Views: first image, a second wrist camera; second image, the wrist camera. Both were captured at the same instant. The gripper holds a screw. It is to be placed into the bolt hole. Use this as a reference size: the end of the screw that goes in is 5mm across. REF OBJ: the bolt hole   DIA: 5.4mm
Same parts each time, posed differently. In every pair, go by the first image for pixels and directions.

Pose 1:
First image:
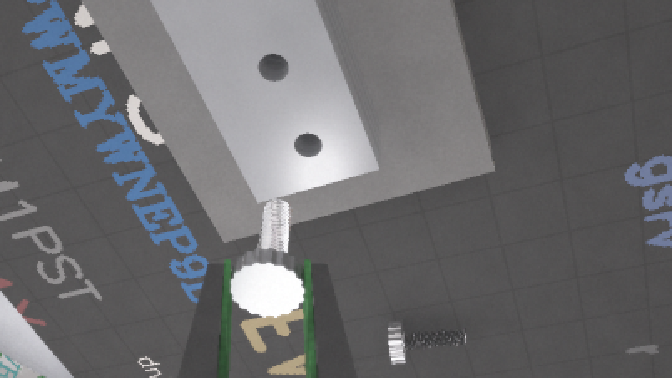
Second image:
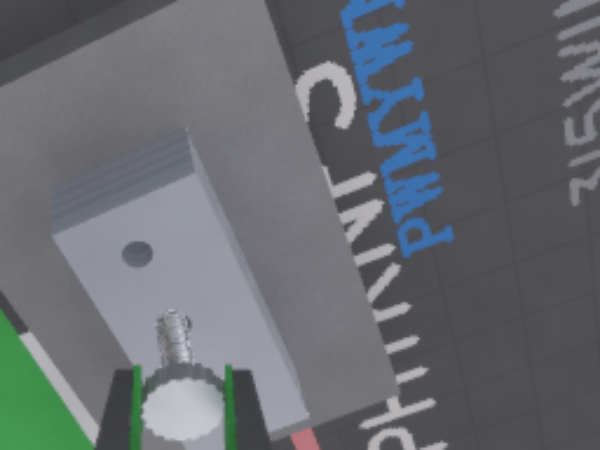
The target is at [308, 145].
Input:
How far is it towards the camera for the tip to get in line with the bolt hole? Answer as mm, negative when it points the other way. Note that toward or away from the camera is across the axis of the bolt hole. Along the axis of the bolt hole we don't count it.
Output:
0.5
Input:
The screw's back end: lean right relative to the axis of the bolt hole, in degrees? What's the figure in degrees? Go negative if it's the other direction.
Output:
0
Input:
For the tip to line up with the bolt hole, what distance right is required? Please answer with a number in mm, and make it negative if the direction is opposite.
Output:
3.9
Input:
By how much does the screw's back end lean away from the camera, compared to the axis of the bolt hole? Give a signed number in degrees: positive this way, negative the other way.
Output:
0
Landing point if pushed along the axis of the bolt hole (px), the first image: [287, 145]
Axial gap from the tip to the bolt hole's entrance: 19.7 mm

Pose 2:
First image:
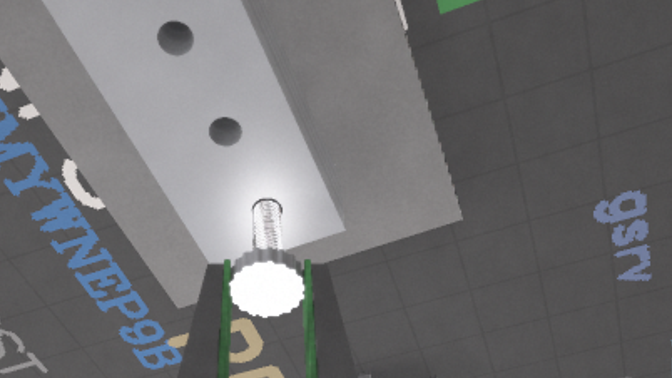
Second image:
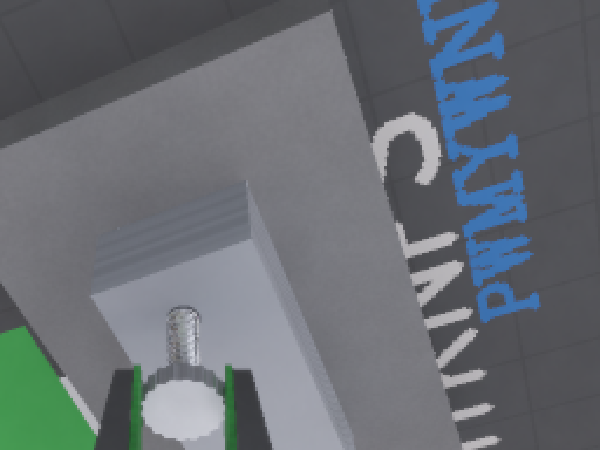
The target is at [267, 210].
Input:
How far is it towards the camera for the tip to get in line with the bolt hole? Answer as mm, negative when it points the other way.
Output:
0.0
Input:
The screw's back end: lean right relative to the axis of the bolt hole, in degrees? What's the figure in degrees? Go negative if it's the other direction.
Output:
0
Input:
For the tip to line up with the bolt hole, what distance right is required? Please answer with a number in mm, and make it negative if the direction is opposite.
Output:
0.0
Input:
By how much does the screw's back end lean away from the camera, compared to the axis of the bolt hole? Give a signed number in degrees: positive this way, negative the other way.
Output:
0
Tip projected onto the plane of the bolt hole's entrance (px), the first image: [267, 210]
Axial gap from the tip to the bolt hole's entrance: 0.1 mm

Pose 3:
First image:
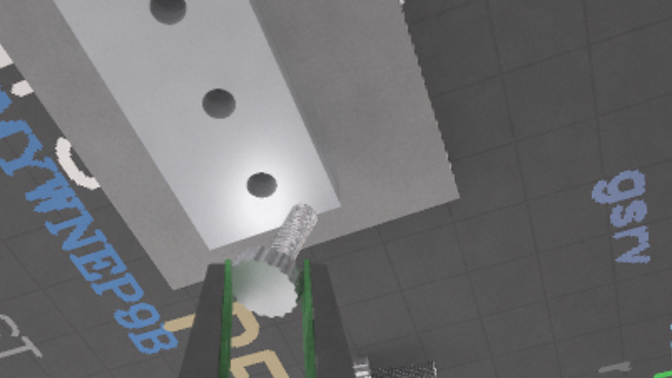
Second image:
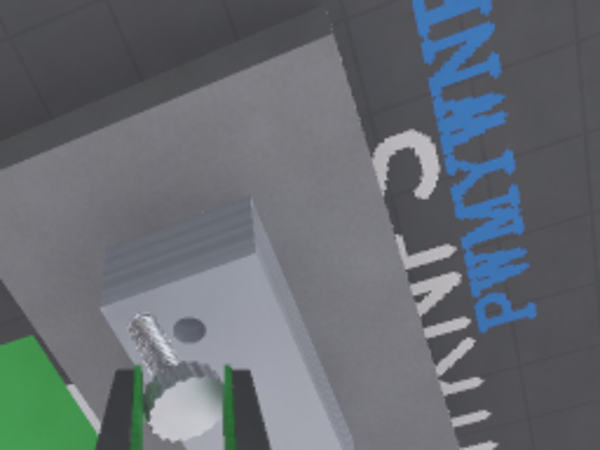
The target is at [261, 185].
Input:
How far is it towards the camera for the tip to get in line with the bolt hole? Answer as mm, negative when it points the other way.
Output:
4.1
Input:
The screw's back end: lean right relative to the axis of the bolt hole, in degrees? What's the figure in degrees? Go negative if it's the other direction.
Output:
-21
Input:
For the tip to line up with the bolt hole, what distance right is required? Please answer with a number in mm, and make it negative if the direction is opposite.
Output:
-7.3
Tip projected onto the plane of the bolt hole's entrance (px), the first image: [303, 203]
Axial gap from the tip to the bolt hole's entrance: 3.2 mm
